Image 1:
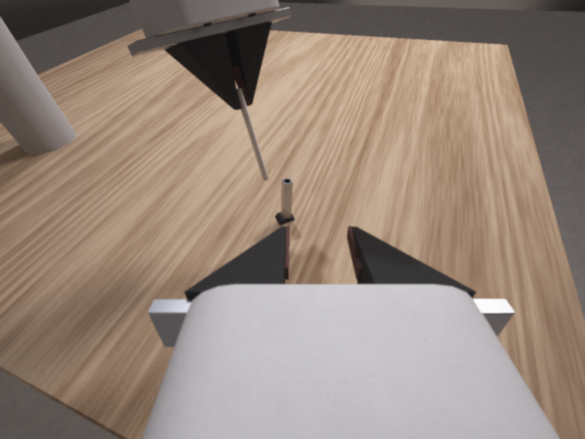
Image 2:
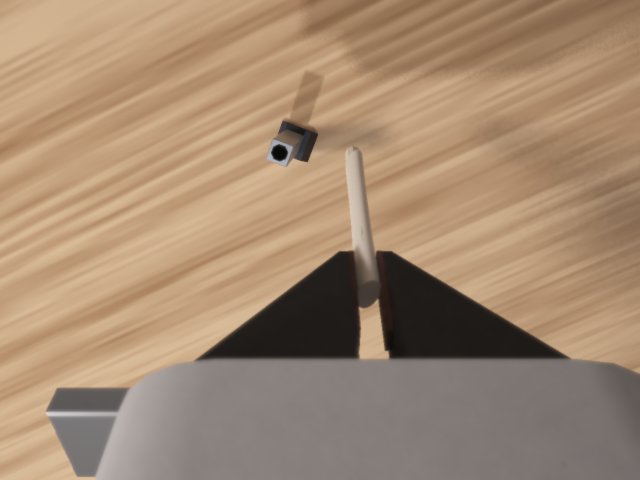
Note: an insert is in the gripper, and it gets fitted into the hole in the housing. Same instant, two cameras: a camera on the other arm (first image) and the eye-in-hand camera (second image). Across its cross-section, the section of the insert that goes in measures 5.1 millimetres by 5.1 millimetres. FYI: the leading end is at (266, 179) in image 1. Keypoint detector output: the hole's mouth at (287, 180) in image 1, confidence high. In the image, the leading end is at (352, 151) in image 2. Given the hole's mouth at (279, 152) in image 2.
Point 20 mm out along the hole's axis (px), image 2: (272, 159)
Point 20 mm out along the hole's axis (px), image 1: (287, 163)
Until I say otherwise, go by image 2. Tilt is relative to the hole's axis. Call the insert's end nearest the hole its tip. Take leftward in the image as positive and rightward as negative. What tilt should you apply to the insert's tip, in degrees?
-2.6°
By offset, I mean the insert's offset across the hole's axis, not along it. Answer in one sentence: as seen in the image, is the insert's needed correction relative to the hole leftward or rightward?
Its needed correction is leftward.
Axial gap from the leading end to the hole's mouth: 17 mm
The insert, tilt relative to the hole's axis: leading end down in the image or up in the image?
Up
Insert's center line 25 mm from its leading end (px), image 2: (356, 188)
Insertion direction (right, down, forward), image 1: [-0.05, 0.70, 0.71]
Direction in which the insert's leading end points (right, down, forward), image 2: [0.00, -0.59, 0.81]
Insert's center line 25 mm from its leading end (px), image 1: (257, 152)
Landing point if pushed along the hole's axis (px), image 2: (352, 146)
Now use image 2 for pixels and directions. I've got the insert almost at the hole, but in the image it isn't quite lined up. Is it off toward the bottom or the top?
top
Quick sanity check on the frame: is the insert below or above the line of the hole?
Above
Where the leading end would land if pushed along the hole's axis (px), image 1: (266, 194)
